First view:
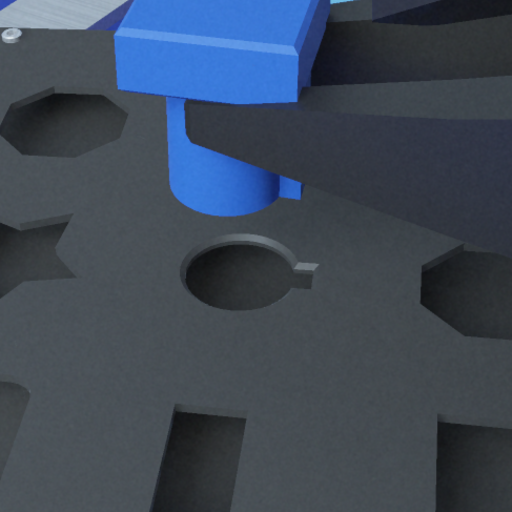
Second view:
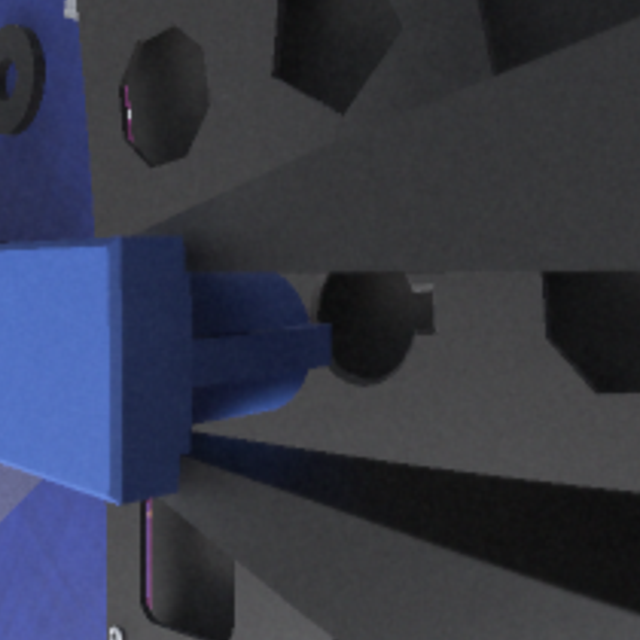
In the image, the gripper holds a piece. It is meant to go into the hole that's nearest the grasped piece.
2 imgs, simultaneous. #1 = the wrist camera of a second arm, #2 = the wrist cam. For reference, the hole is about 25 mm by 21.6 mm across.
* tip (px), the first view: [227, 179]
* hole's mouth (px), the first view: [239, 270]
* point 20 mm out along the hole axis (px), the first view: [237, 189]
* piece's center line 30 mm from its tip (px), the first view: [226, 40]
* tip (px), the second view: [257, 339]
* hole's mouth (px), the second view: [361, 315]
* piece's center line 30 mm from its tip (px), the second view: [100, 356]
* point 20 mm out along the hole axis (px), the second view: [282, 319]
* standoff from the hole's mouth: 24.3 mm
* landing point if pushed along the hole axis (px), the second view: [356, 333]
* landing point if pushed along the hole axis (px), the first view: [230, 279]
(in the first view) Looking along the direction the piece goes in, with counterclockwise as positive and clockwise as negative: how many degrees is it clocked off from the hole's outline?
-5.6°
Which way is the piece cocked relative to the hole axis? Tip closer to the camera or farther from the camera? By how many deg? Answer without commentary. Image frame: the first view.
farther, 2.1 degrees
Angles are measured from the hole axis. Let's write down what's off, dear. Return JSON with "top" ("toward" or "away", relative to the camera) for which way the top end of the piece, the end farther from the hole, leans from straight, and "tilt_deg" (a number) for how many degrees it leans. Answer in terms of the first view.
{"top": "toward", "tilt_deg": 2.1}
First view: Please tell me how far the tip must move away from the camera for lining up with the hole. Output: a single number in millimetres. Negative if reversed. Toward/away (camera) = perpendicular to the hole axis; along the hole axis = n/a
2.6
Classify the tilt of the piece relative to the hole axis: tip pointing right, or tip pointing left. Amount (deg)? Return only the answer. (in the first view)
left, 1.4 degrees
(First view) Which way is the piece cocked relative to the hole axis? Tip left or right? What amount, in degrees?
left, 1.4 degrees
